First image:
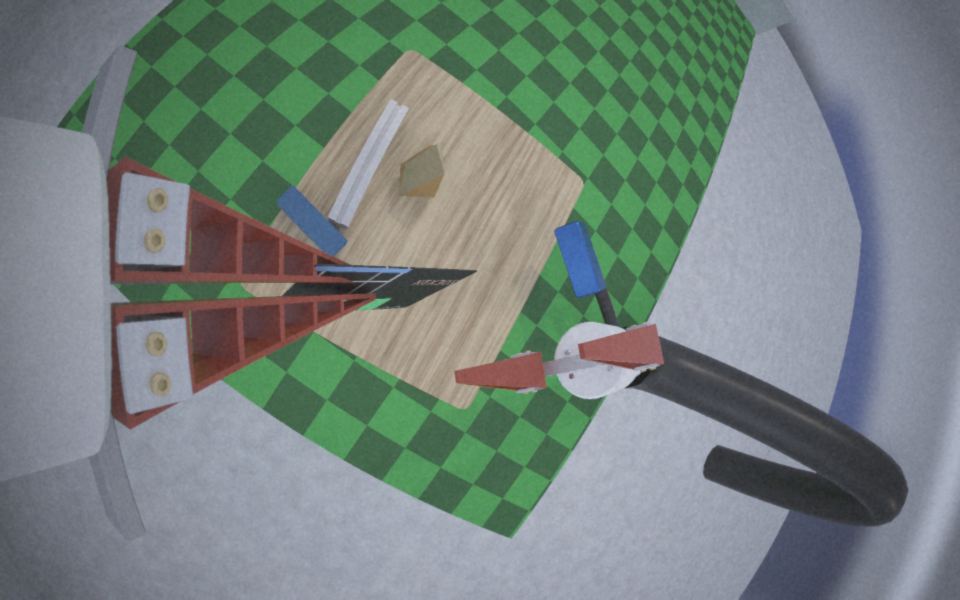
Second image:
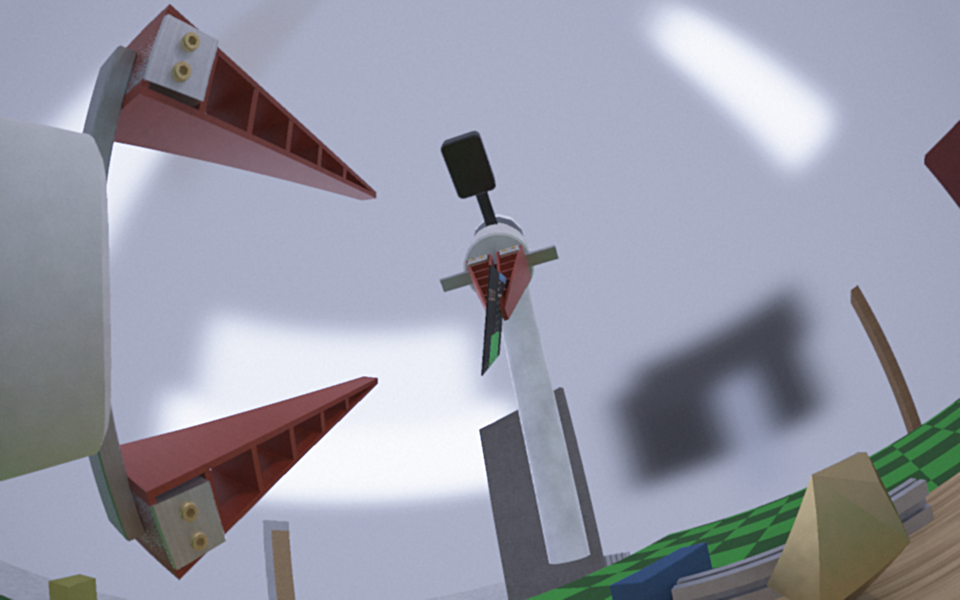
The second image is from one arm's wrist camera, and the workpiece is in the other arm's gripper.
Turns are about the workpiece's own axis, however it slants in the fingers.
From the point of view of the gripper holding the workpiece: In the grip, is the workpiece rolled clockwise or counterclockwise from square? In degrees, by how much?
20° counterclockwise
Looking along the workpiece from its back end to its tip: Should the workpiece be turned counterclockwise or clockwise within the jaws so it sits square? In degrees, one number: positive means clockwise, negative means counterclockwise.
+20
